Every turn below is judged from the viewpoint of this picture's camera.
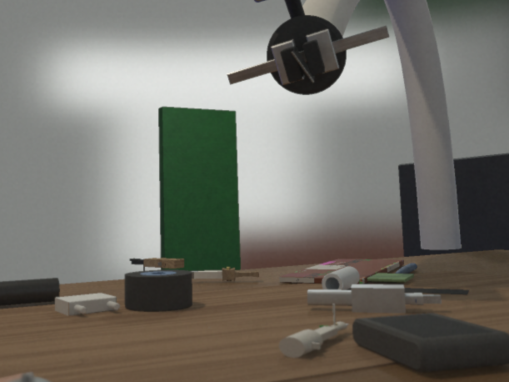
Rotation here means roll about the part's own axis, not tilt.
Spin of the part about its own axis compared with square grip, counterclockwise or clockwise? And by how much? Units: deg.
Counterclockwise, 19°
